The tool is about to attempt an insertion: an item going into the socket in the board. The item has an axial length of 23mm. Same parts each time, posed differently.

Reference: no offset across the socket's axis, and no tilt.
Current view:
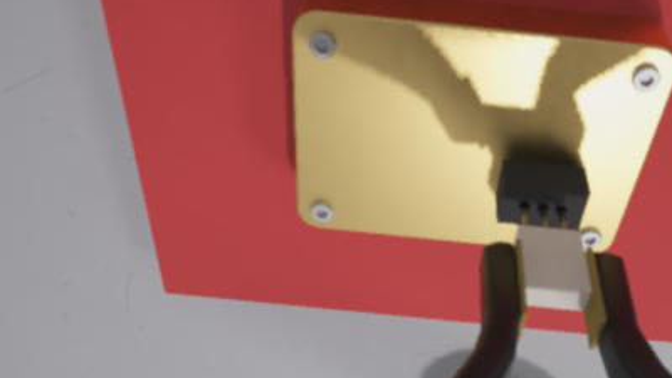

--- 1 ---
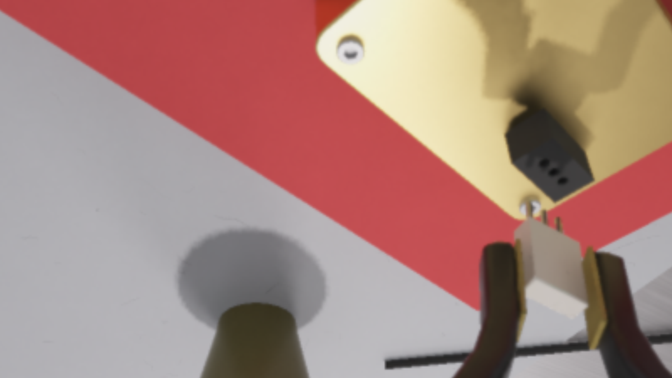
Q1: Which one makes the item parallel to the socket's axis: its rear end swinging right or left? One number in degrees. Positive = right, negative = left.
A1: 4

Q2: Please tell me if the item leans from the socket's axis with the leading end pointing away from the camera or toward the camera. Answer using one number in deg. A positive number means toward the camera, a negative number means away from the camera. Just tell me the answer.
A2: -12

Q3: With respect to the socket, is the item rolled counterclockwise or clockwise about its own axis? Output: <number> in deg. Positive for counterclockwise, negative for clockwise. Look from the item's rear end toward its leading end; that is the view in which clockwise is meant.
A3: 19

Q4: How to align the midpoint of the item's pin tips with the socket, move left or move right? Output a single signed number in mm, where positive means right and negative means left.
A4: 3.8
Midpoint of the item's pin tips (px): [543, 211]
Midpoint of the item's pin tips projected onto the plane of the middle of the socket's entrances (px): [535, 182]

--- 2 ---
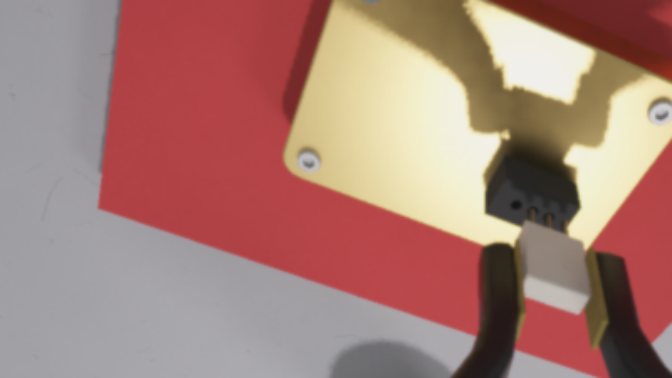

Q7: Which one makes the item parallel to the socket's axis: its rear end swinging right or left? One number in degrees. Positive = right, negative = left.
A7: 1

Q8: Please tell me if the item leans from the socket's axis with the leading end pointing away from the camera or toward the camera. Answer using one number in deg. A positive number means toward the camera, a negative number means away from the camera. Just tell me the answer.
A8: -3

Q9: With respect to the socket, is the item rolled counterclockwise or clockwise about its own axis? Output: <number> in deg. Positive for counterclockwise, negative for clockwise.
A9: 3

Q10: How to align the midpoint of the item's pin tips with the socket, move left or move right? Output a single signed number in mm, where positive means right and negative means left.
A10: -2.8
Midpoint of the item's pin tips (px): [547, 217]
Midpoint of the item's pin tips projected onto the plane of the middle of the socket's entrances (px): [547, 210]

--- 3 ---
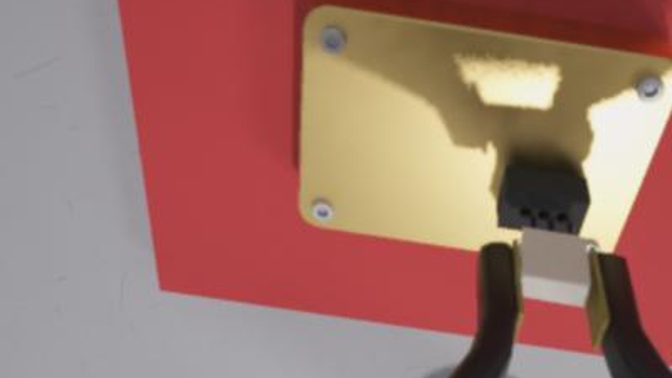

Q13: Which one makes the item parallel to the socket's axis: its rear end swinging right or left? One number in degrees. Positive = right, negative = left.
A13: 2

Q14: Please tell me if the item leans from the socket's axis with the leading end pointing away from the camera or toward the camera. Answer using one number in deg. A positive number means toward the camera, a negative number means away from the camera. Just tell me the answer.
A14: -8

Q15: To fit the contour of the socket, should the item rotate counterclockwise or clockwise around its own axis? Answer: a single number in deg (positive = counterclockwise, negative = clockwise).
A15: -2

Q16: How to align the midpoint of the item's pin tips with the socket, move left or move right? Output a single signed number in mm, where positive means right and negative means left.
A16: -1.3
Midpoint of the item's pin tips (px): [551, 223]
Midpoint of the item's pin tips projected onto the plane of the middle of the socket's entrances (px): [551, 221]

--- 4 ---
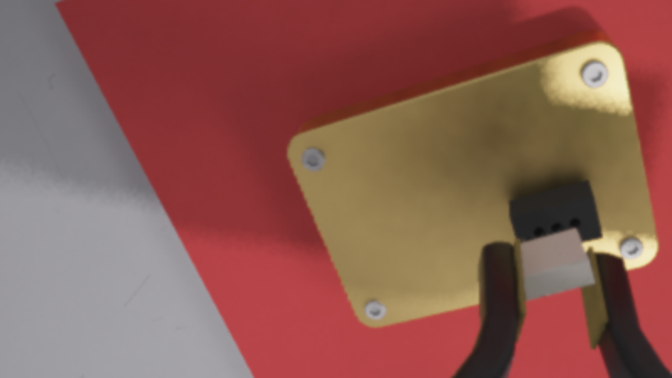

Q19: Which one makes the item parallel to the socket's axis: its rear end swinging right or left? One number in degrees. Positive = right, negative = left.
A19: -2

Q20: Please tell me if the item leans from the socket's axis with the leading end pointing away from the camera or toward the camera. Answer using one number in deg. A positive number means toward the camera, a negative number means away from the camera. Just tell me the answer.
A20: -7

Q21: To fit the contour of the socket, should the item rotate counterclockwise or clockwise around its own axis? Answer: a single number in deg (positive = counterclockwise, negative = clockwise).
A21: 0

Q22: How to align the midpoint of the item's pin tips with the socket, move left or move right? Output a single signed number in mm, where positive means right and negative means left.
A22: 2.5
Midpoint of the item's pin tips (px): [544, 234]
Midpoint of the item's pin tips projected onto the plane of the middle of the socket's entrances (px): [543, 232]
